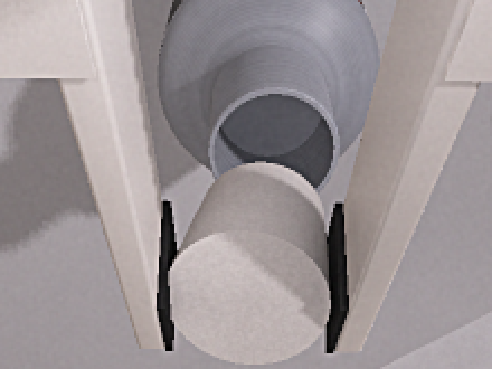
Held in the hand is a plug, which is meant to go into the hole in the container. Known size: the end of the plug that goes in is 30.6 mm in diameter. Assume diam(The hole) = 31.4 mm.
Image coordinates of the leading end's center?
(262, 219)

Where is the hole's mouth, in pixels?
(273, 153)

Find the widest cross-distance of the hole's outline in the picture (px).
121 px

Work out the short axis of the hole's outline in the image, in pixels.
111 px

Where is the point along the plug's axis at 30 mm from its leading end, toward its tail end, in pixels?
(247, 298)

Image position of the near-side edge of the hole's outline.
(270, 94)

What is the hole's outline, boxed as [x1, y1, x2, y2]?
[213, 94, 333, 206]

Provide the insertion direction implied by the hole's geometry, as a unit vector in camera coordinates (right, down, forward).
[0.02, -0.65, 0.76]

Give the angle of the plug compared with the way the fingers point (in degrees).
64 degrees

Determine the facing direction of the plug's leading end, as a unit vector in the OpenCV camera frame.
[0.14, -0.65, 0.74]

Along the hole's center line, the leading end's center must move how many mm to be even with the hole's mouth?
33 mm

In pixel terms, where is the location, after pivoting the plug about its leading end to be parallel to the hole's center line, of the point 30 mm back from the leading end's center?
(265, 298)

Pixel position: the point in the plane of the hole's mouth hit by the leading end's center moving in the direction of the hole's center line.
(259, 155)

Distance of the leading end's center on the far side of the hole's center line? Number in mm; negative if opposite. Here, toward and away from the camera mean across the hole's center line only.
0

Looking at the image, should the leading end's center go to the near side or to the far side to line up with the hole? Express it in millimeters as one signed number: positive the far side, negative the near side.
0

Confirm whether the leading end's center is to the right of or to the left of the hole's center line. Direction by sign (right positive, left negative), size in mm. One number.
-4

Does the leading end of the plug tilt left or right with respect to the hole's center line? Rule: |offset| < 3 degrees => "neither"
Right
